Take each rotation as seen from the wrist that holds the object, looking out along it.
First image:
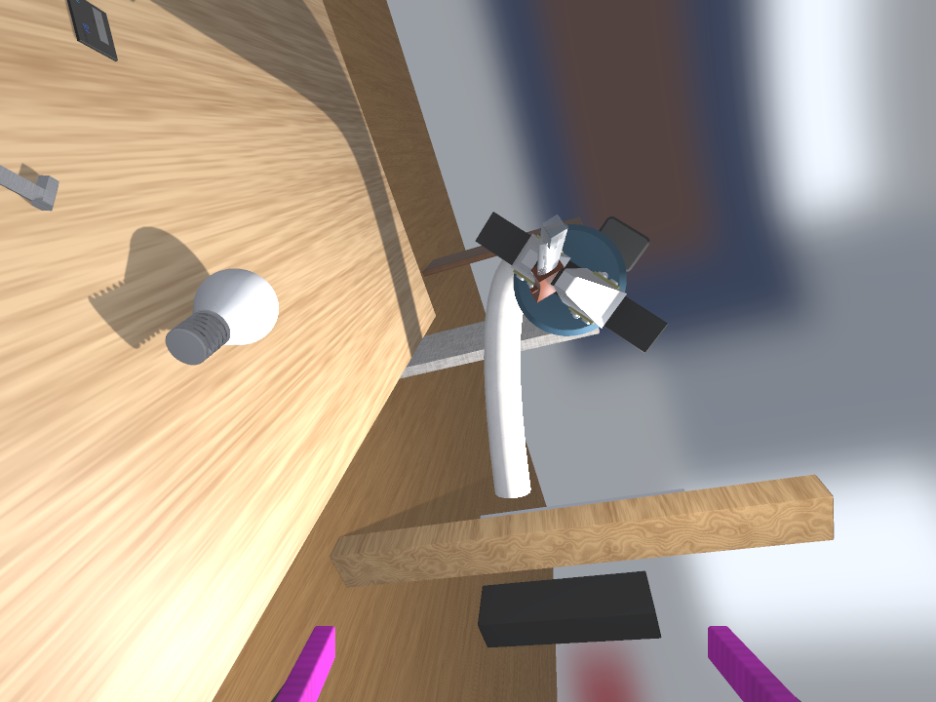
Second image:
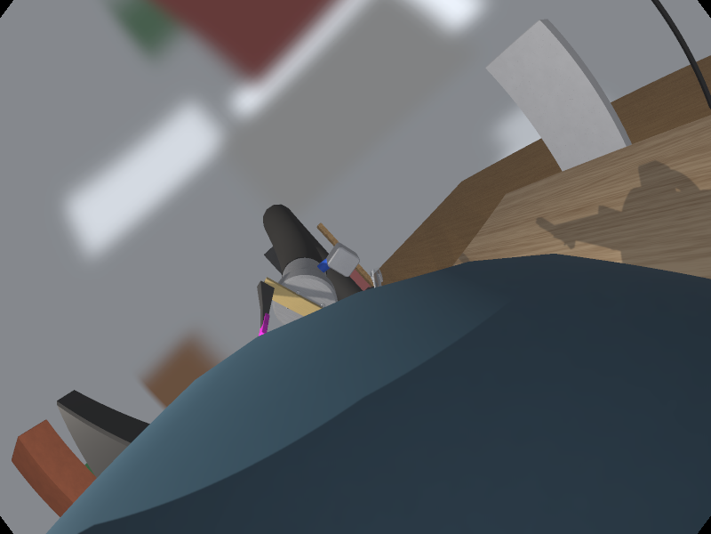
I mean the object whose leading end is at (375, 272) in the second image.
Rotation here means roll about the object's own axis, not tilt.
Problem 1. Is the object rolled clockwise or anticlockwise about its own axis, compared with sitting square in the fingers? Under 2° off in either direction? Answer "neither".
anticlockwise
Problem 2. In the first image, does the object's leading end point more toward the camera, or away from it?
toward
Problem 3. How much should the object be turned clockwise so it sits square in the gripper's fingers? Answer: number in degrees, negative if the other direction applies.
23
